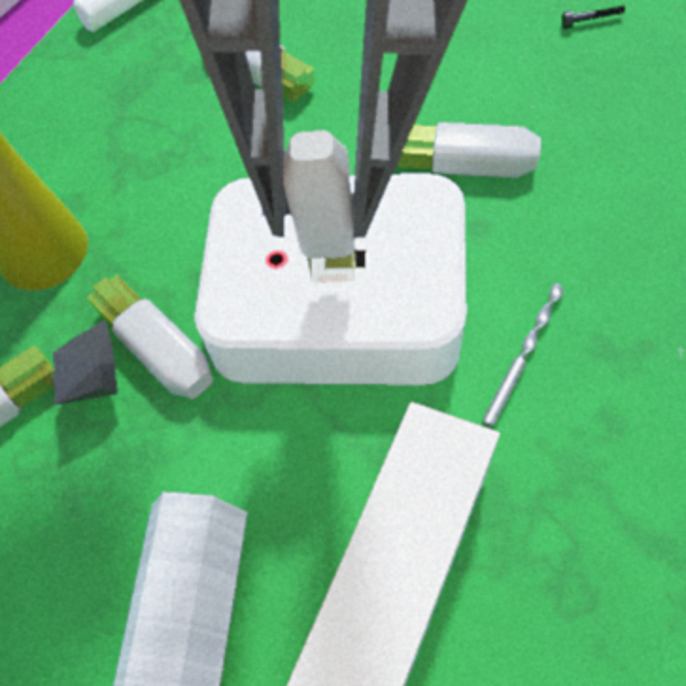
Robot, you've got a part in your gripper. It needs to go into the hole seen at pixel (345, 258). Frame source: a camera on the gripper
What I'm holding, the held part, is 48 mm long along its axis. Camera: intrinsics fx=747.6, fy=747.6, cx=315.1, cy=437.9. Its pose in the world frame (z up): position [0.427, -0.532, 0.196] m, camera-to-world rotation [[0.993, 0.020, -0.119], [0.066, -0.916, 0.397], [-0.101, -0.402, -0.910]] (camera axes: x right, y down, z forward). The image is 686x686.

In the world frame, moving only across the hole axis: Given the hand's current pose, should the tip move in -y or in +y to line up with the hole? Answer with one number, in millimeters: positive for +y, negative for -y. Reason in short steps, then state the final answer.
Move right ≈ 3.8 mm, along [0.99, 0.15, 0.00]
Move away from the camera ≈ 10.0 mm, along [-0.15, 0.99, 0.00]
y: 3.8 × 0.15 + 10.0 × 0.99 = 10.5 mm
So: +10.5
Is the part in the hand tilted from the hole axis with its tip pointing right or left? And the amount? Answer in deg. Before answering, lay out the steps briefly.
Tip at (333, 272)
30 mm back along its center line: (321, 201)
If it were straight, that would be at (323, 194)
The difference has a component of 2.9 px left
At about 4.31 px/mm, that's 2.9 / 4.31 = 0.7 mm
Its tail end leans asin(0.7 / 30) = 1° that way, so its tip points right
So: right, 1°
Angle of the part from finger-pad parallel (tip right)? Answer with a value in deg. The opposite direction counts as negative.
+7
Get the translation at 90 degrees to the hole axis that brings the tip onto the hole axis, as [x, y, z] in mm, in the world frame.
[2.3, 10.5, 0.0]
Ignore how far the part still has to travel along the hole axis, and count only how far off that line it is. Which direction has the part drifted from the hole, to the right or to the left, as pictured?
It has drifted to the left.
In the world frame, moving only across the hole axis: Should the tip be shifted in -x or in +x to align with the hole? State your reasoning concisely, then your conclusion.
Move right ≈ 3.8 mm, along [0.99, 0.15, 0.00]
Move away from the camera ≈ 10.0 mm, along [-0.15, 0.99, 0.00]
x: 3.8 × 0.99 + 10.0 × -0.15 = 2.3 mm
So: +x
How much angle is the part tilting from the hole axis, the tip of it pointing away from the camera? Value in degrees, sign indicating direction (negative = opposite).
+3
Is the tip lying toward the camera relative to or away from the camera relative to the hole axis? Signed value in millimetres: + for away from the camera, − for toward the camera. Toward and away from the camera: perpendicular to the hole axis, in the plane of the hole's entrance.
-10.0
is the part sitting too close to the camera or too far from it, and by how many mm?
too close to the camera, 10.0 mm
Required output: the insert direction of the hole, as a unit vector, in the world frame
[0.00, 0.00, -1.00]
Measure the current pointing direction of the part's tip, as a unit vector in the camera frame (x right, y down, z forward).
[0.12, 0.35, 0.93]
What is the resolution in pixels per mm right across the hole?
3.5
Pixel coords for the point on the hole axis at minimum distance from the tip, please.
(343, 240)
